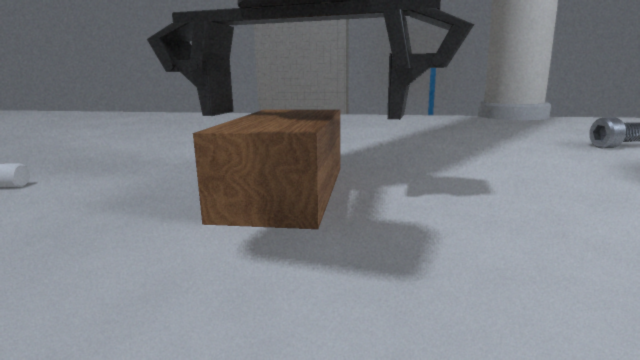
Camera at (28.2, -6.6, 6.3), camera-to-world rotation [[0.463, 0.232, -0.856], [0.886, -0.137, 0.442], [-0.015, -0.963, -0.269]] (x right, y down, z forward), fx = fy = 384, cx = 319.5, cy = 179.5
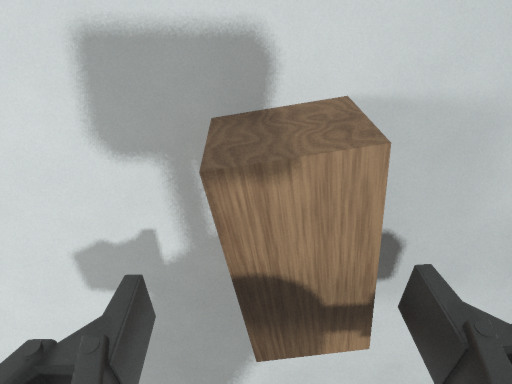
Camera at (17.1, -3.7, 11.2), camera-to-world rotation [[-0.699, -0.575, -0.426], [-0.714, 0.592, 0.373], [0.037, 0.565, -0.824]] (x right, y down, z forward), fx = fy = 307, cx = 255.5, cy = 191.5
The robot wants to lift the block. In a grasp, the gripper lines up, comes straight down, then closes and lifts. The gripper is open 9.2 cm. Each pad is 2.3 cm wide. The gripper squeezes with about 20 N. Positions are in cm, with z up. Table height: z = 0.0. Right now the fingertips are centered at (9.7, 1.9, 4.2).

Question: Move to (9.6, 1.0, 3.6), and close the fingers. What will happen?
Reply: It's held firmly, and lifts cleanly.

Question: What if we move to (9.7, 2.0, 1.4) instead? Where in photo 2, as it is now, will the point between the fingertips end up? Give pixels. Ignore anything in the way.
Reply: (271, 239)
